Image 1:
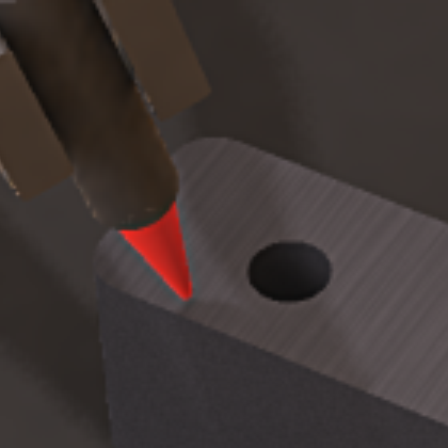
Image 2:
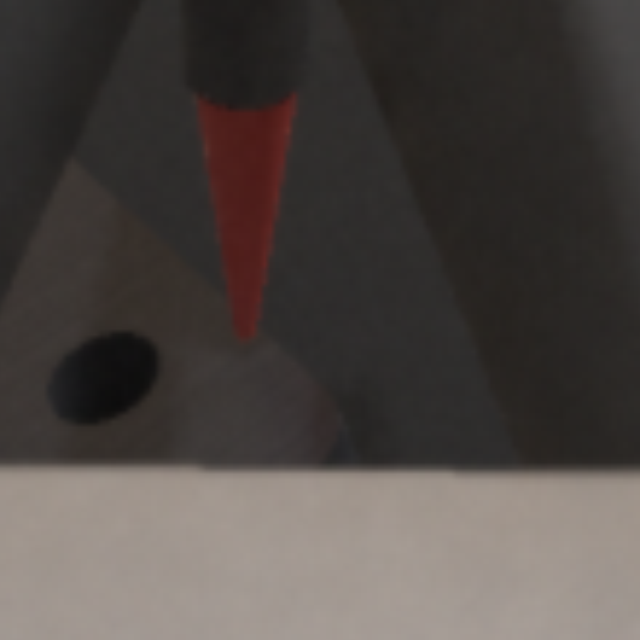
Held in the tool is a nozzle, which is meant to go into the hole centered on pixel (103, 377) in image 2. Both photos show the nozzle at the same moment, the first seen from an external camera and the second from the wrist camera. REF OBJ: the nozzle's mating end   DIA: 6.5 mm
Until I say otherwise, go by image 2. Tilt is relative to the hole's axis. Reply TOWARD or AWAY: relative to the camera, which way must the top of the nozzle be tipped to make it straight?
TOWARD
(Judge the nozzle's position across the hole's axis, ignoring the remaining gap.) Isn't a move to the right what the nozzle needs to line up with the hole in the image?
No
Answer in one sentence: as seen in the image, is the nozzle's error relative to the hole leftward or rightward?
Its error is rightward.
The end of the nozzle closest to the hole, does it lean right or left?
It leans left.
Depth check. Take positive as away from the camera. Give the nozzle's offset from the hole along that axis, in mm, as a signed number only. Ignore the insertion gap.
-3.6
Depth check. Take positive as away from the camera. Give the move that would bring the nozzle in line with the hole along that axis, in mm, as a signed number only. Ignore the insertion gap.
+3.6
